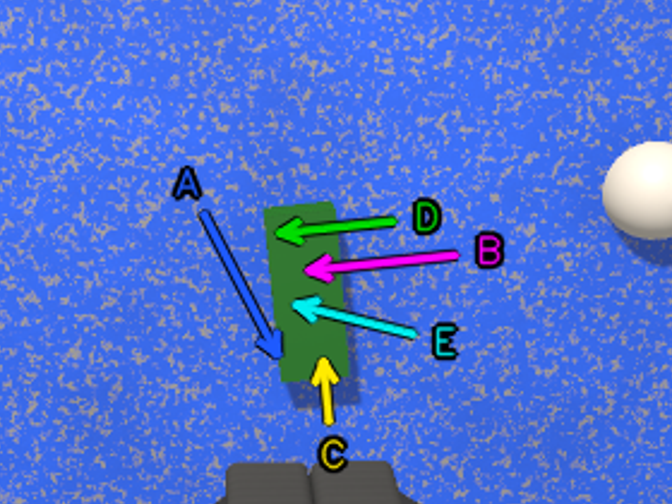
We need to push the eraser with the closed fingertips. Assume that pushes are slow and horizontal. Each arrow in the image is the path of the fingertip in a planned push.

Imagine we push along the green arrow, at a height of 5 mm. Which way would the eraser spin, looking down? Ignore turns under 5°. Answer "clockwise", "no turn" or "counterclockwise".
counterclockwise

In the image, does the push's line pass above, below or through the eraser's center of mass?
Above it

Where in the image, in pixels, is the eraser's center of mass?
(306, 291)

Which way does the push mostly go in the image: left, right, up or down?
left

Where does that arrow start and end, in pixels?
From (392, 221) to (280, 233)
